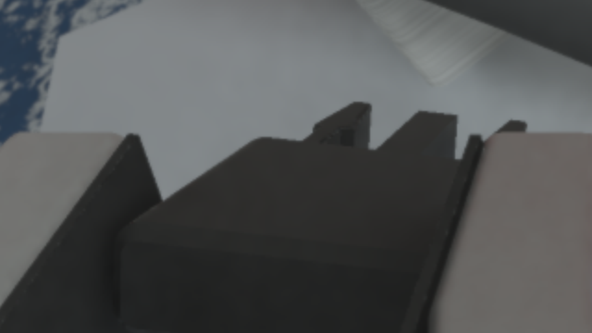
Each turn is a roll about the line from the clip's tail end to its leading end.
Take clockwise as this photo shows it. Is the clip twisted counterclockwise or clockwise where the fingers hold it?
clockwise
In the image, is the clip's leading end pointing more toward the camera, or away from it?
away
